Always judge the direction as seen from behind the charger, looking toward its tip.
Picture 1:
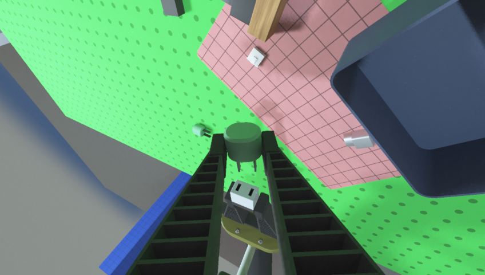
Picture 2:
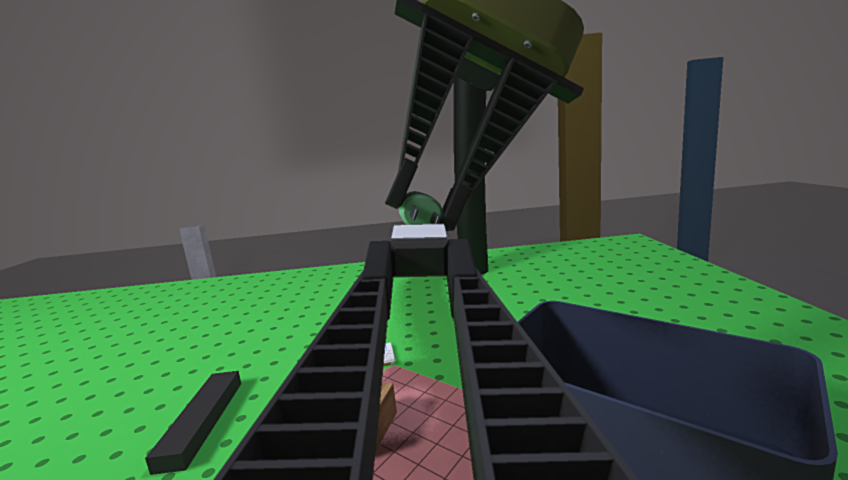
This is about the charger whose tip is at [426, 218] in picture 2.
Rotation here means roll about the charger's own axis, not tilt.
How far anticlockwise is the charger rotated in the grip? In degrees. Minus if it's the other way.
-6
